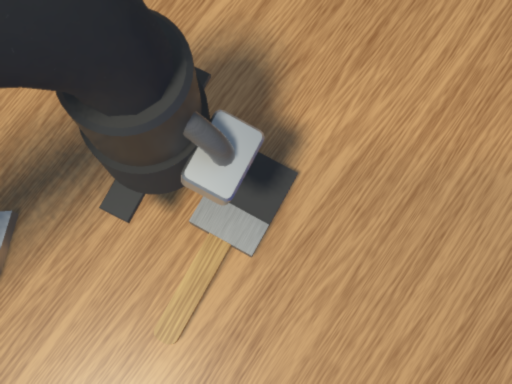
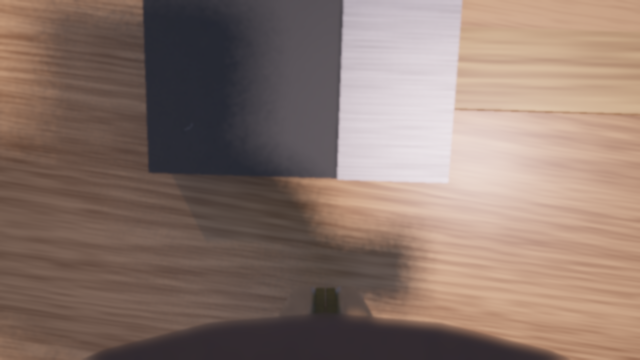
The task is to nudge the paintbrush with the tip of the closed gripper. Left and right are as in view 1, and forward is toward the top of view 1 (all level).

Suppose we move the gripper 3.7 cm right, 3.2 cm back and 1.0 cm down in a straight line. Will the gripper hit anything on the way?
Yes
